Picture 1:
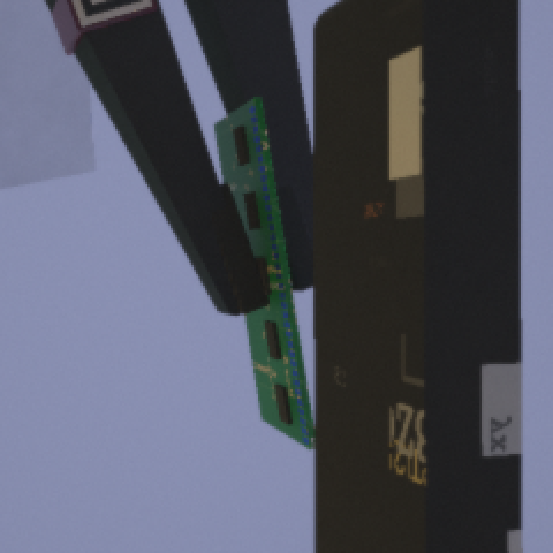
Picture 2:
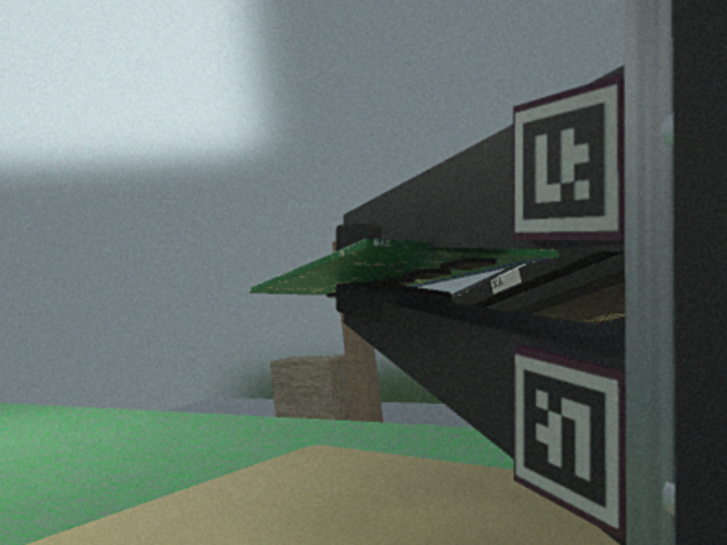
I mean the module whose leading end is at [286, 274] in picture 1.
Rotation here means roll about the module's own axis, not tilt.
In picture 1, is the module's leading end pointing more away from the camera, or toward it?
Toward
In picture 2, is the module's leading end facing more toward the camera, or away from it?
Away
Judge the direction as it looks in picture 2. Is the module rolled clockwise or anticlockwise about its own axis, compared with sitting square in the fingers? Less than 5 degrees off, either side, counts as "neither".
Anticlockwise
